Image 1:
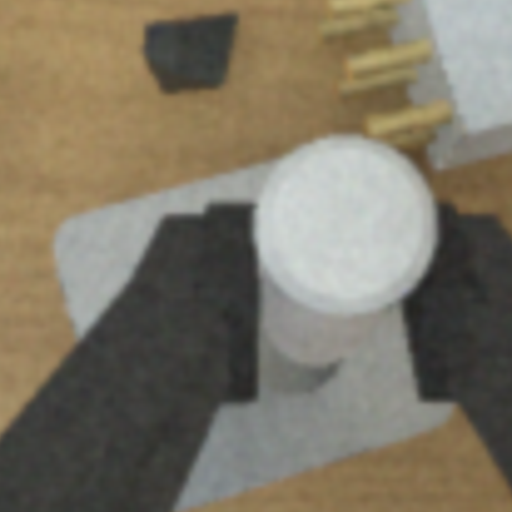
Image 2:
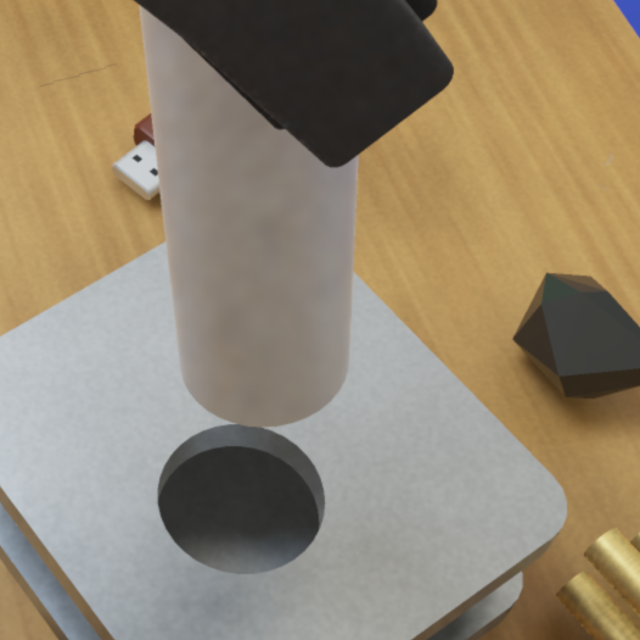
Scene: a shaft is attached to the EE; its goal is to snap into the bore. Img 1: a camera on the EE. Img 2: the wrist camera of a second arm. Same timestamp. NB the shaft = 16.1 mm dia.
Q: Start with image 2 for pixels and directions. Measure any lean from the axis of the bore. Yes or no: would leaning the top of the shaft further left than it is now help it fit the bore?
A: no

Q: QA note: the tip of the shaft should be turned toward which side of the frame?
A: Left

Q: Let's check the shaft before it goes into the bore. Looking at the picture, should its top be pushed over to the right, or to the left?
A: Right

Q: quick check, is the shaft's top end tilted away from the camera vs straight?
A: yes
